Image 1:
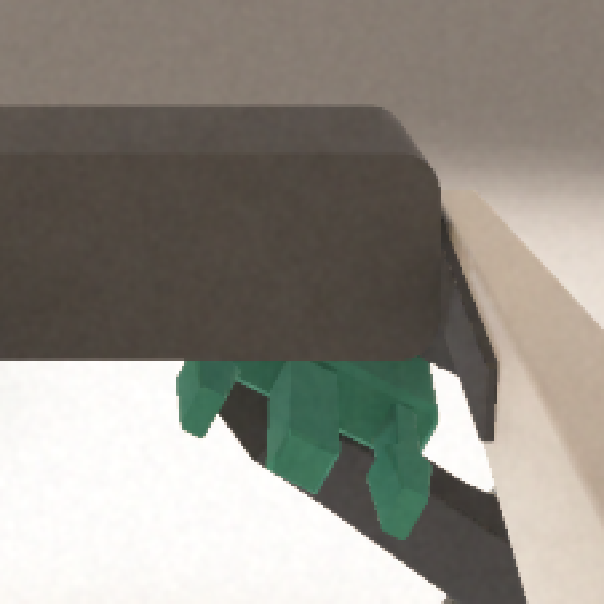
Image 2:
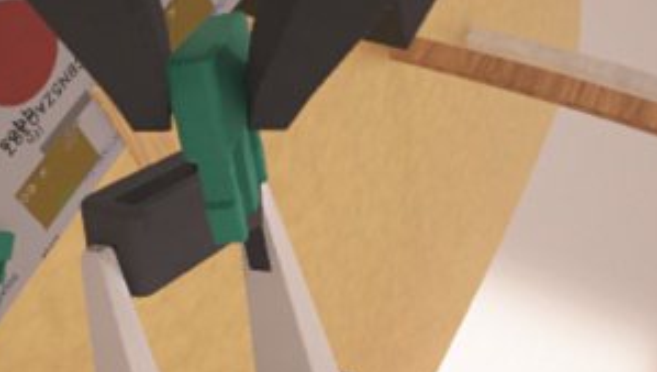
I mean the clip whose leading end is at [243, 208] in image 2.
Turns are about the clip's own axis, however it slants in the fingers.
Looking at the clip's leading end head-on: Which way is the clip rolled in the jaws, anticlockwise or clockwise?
Anticlockwise

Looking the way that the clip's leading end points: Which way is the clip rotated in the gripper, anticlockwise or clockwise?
Clockwise

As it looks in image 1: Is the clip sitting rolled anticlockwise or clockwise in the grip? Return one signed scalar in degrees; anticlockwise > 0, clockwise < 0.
13
